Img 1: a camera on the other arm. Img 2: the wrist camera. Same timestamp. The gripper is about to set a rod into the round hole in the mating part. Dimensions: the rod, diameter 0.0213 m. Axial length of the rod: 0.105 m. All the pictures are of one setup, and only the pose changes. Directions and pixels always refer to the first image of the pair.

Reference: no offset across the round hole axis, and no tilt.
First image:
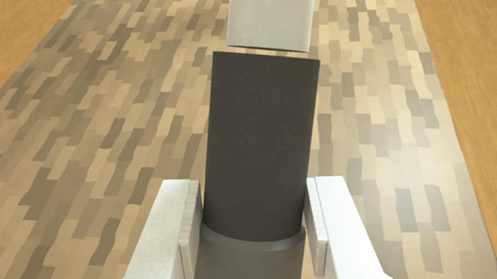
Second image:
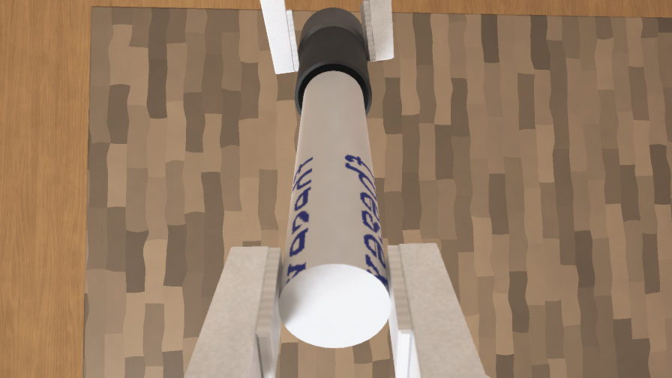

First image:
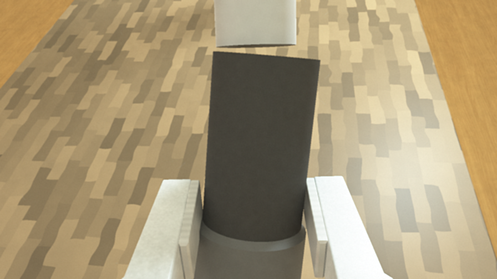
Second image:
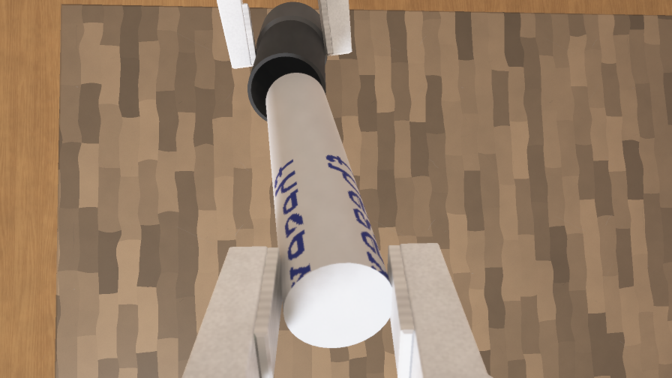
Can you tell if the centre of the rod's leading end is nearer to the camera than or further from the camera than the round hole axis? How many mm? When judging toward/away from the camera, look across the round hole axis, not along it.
further, 3.3 mm

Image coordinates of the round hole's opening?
(266, 55)

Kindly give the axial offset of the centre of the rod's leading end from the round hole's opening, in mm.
2.3 mm

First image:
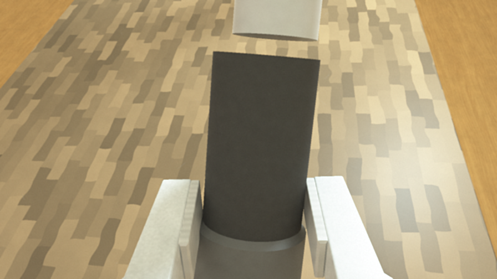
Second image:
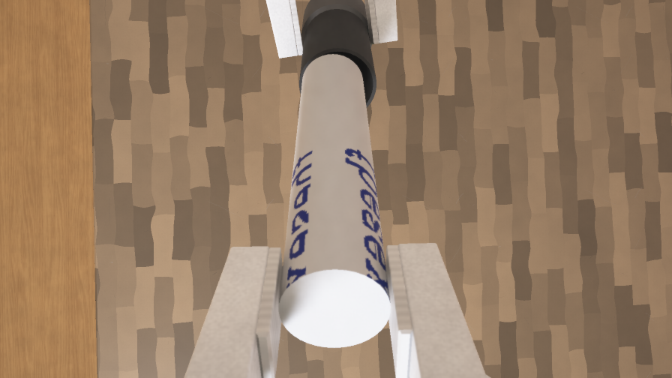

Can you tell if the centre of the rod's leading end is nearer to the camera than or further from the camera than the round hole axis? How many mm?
nearer, 3.0 mm

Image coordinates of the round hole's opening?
(266, 55)

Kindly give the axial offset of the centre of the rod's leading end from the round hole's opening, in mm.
4.6 mm
